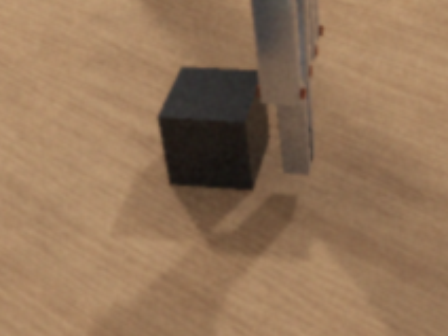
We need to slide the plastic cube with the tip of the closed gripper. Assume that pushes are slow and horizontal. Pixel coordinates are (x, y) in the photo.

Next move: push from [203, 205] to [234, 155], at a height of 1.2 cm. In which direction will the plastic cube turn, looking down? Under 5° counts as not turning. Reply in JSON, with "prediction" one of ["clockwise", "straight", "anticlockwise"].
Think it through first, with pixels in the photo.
In the photo, it goes mostly up.
The center of mass is at [216, 127]. Projected to the push's height, it's at [218, 140].
The push's line passes right of the center of mass.
Pushing up, right of the center of mass, turns it counterclockwise.
Answer: {"prediction": "anticlockwise"}
